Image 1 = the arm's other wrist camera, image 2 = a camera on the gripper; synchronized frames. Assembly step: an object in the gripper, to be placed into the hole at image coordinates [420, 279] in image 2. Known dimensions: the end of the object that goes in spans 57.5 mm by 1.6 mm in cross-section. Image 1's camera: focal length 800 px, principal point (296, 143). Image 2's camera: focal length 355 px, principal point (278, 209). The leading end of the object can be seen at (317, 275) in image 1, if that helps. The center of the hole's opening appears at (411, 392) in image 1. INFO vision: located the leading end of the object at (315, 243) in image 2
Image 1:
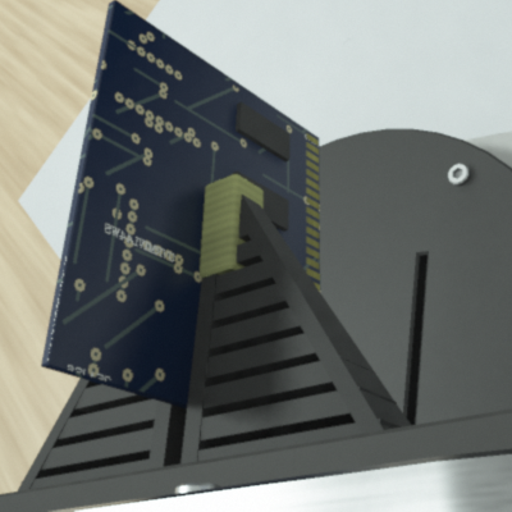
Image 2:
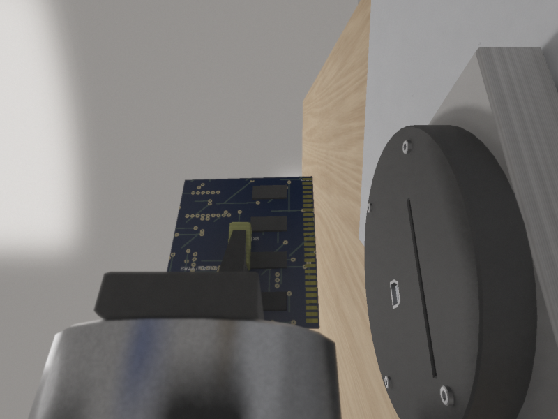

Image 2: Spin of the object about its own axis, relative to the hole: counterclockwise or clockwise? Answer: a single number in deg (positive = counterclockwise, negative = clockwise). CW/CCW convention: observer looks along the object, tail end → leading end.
10
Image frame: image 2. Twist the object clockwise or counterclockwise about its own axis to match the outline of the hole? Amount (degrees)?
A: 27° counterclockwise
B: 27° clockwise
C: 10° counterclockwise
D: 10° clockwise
D
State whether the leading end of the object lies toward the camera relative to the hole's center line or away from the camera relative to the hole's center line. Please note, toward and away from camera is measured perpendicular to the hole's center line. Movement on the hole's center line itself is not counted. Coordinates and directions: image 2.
away
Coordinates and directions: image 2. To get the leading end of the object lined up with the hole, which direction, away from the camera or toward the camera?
toward
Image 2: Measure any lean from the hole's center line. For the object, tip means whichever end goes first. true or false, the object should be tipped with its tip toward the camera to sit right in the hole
false
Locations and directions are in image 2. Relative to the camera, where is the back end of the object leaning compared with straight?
Away from the camera
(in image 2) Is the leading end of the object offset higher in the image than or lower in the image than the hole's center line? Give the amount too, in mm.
higher, 12 mm
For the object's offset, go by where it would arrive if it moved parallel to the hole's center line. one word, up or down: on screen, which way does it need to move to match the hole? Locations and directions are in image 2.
down
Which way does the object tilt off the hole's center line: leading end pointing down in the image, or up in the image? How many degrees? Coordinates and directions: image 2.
up, 1°
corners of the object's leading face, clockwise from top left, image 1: (313, 144), (319, 141), (322, 439), (314, 440)
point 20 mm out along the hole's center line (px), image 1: (356, 368)
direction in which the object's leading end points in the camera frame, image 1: [0.65, 0.42, 0.63]
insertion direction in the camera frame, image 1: [0.60, 0.43, 0.67]
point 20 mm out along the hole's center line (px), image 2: (359, 279)
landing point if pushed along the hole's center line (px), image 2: (414, 243)
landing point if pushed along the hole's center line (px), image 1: (413, 329)
